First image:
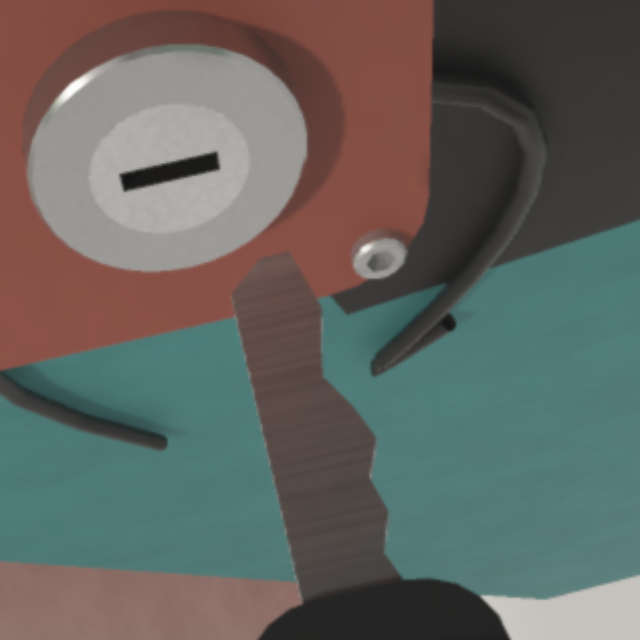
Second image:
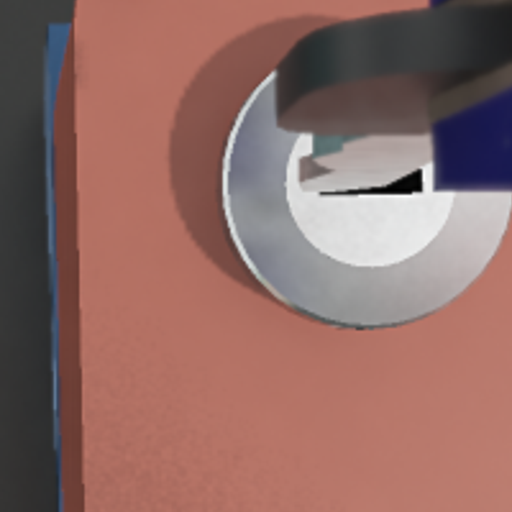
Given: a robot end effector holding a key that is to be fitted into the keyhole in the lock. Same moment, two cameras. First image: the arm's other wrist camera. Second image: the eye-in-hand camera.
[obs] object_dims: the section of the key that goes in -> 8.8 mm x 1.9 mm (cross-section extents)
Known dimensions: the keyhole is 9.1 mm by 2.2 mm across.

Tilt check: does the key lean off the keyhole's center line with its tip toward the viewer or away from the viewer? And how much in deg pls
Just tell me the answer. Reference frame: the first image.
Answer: 2.0° toward

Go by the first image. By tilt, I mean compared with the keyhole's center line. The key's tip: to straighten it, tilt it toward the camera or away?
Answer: Away, by 2.0°.
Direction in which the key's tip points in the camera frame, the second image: [0.01, 0.01, 1.00]
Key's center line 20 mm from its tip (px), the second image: [378, 143]
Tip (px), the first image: [275, 262]
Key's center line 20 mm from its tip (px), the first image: [323, 456]
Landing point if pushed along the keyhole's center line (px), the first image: [246, 146]
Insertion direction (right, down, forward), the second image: [0.01, -0.03, 1.00]
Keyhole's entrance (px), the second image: [370, 182]

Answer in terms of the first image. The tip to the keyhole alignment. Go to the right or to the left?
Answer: Left

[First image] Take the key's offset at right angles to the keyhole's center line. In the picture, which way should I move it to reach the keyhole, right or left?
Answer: left

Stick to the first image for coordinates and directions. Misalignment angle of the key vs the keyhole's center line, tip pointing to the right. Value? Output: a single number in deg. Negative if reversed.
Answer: 0.0
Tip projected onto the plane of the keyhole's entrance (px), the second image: [288, 193]
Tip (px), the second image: [319, 179]
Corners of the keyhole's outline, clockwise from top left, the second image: [317, 170], [422, 168], [423, 193], [318, 196]

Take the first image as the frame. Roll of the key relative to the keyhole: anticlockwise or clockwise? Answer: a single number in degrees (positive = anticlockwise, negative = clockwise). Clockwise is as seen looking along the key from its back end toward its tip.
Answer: 0.0

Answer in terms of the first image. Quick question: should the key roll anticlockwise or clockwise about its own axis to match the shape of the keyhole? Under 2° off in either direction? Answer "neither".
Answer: neither
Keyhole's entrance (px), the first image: [169, 171]
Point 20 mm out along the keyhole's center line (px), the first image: [207, 344]
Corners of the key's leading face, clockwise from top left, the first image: [259, 258], [289, 251], [290, 265], [261, 272]
